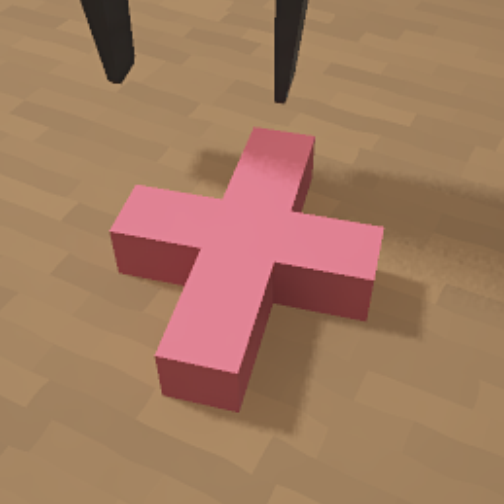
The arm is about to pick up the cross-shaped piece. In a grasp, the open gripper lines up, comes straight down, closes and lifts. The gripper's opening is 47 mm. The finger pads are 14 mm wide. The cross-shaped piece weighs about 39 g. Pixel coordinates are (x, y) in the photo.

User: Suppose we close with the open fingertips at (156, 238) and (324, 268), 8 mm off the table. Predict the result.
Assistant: A finger hits the cross-shaped piece on the way in.
